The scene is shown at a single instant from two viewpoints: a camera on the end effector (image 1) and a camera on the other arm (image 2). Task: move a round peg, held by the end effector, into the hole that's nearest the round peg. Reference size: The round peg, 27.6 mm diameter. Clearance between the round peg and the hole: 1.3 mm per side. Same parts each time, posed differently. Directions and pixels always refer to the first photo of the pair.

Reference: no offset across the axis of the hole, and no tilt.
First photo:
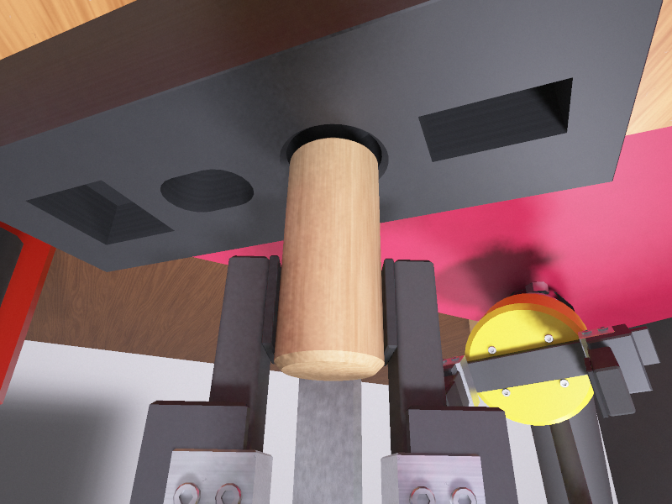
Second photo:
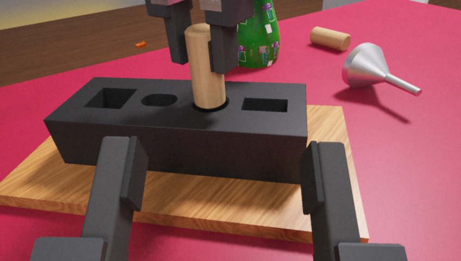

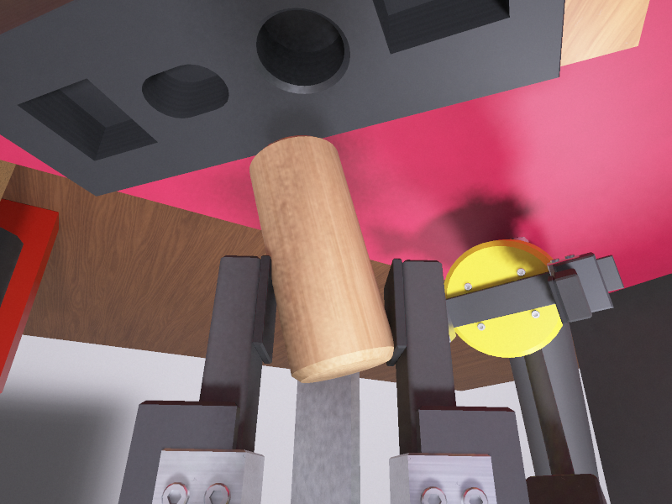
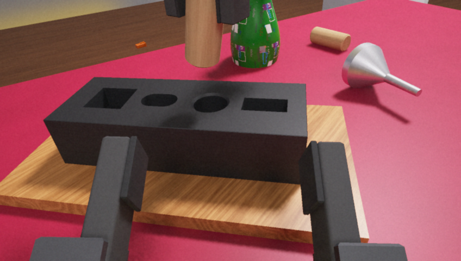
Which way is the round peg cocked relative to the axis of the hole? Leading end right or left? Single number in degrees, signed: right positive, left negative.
-16
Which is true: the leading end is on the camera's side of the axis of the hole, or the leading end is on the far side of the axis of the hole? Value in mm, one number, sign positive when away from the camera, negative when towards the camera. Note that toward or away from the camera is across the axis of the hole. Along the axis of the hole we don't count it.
4.0
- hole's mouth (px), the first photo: [300, 55]
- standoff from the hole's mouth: 41.8 mm

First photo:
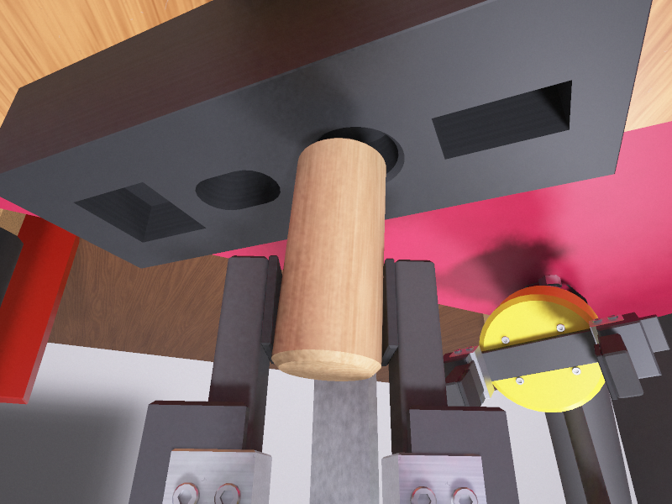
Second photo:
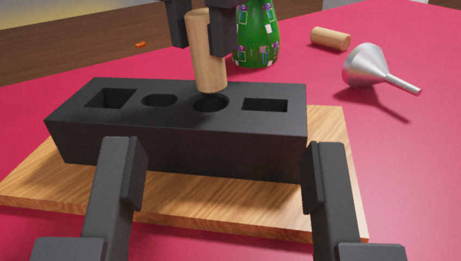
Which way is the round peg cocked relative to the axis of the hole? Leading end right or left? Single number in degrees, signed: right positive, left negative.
3
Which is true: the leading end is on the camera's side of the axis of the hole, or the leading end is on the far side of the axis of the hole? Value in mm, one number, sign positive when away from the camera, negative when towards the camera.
-10.3
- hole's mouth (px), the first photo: [354, 161]
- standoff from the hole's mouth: 8.7 mm

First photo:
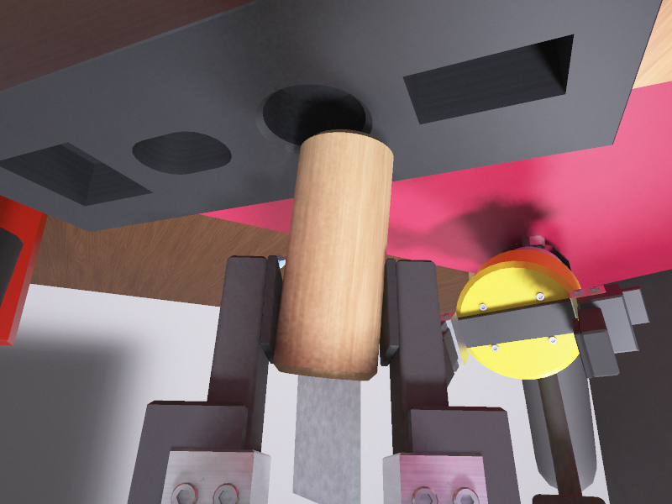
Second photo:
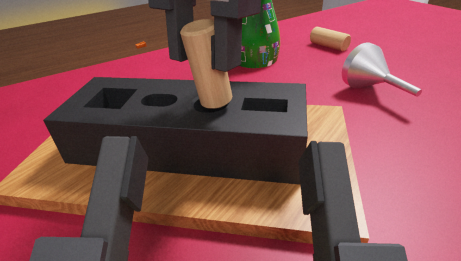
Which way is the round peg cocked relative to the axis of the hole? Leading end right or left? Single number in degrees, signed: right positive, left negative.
4
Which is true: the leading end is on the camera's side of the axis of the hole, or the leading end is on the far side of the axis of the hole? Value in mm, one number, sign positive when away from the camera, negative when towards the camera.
3.2
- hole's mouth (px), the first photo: [314, 124]
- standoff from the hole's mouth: 6.0 mm

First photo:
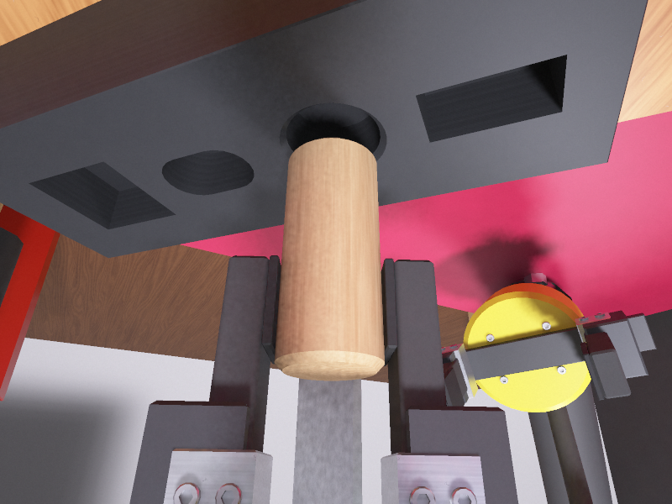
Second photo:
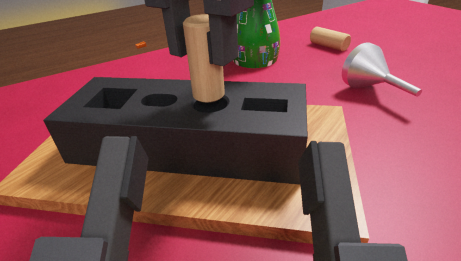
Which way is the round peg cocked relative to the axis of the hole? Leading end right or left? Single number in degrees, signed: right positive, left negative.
-1
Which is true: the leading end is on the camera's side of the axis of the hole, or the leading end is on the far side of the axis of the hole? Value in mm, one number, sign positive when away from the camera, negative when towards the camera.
0.9
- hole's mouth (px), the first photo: [333, 143]
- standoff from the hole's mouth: 7.1 mm
